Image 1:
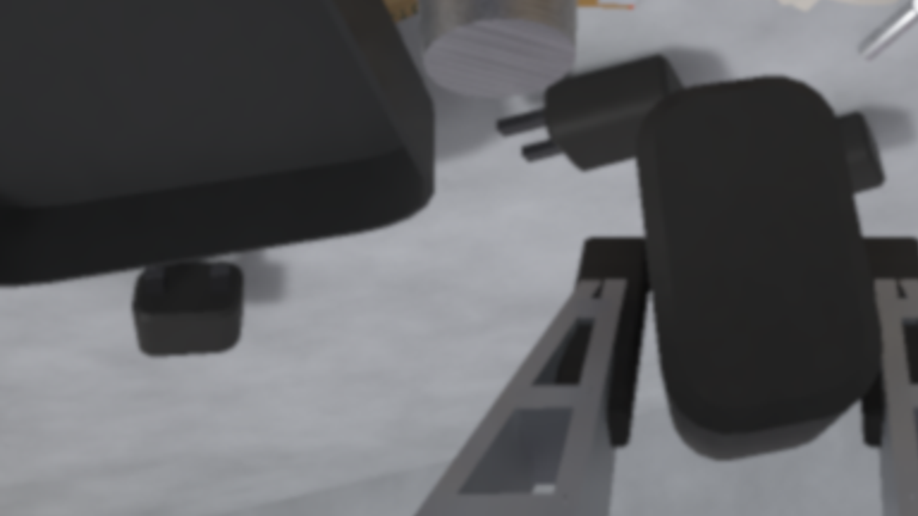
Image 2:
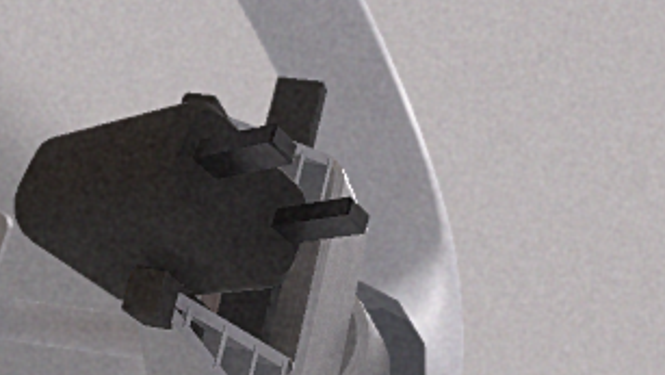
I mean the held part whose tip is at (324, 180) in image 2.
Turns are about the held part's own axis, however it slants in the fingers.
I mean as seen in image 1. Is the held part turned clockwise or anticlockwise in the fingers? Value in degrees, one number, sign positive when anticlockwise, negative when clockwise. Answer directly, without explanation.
10

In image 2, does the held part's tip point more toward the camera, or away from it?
toward

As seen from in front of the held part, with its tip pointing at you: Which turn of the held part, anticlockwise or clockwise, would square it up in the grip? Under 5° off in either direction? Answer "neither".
anticlockwise
